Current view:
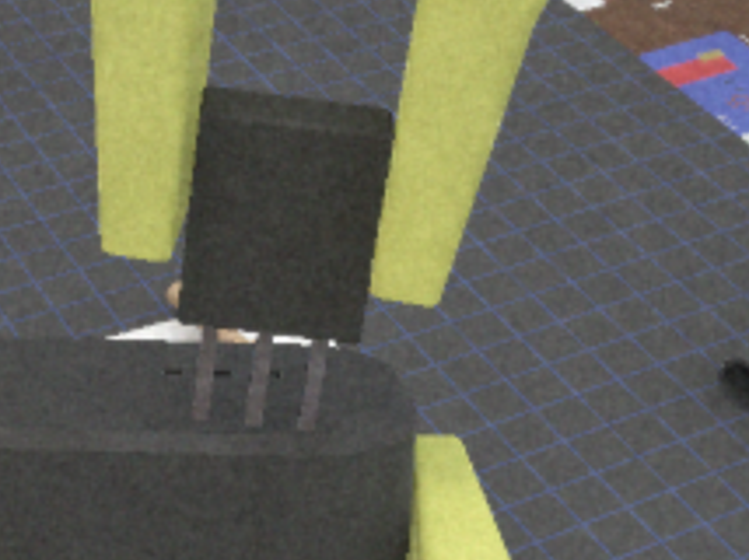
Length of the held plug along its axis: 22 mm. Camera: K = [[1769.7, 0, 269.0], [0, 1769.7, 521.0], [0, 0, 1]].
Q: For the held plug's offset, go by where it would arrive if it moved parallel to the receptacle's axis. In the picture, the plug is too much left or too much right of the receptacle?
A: Too much right
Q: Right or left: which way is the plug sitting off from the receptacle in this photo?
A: right
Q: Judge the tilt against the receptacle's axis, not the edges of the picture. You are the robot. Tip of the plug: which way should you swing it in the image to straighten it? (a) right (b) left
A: a
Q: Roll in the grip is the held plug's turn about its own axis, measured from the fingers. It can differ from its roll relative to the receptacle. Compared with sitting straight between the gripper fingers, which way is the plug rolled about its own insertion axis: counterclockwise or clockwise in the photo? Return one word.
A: counterclockwise
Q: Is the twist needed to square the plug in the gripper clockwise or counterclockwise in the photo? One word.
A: clockwise
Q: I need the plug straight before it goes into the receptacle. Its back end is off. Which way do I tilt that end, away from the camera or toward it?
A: Away from the camera.
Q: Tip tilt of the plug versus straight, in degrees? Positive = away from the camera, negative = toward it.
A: +9°
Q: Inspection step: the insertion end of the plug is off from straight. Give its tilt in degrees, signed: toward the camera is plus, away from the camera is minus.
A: -9°
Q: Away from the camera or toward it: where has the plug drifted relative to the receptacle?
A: Toward it
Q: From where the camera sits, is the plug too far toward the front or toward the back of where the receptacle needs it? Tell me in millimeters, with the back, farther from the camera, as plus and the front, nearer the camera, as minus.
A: -11 mm
